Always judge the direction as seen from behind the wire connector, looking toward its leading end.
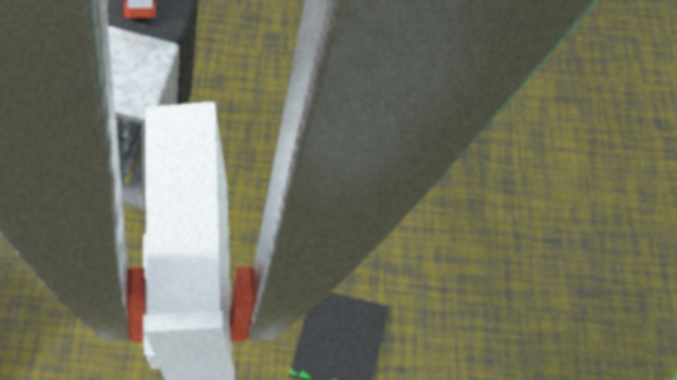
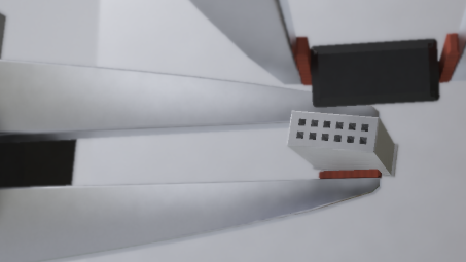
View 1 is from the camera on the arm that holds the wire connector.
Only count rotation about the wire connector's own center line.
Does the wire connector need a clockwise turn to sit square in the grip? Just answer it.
Yes

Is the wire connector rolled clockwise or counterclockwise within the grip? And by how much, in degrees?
7° counterclockwise
